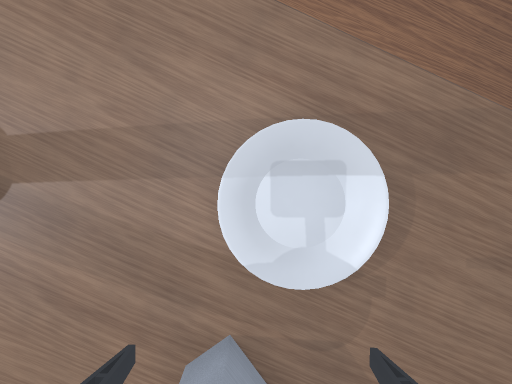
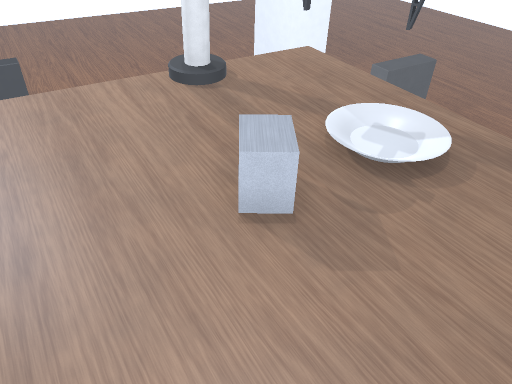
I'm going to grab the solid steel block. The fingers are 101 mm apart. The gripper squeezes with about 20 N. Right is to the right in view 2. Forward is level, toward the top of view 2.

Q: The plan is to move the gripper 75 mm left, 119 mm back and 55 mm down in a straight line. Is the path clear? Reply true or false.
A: true
